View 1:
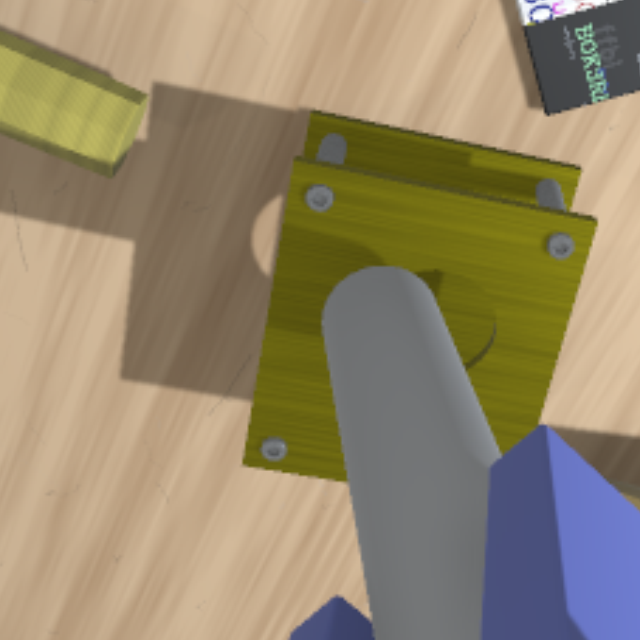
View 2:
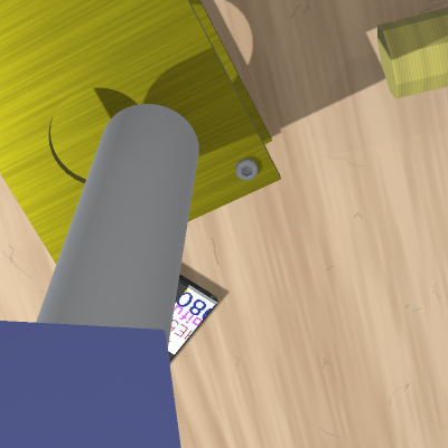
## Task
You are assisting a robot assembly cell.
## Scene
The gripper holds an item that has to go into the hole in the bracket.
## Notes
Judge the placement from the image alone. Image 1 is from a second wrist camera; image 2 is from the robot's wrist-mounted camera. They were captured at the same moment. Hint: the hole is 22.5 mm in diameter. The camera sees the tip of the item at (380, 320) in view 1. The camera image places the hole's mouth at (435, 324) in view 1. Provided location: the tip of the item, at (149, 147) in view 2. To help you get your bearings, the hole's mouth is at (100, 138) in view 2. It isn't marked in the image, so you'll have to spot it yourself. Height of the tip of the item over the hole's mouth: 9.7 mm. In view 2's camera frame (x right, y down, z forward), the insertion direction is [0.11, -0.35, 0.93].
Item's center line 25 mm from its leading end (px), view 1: (399, 385)
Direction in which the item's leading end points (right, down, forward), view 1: [-0.23, -0.34, 0.91]
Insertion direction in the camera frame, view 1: [-0.06, -0.42, 0.90]
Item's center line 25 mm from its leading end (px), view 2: (132, 215)
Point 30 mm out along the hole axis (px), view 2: (83, 189)
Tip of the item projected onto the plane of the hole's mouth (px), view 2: (152, 133)
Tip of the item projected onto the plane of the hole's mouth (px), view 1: (383, 294)
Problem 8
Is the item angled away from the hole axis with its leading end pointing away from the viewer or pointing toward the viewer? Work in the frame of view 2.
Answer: Toward
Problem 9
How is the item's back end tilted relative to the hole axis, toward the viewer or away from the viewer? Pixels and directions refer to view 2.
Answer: Away
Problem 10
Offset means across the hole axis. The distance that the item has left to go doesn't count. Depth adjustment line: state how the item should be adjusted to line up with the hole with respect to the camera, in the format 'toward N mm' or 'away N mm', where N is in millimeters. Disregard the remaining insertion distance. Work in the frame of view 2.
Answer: away 3.9 mm
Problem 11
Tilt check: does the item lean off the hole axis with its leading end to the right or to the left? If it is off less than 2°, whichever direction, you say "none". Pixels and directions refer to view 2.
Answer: none
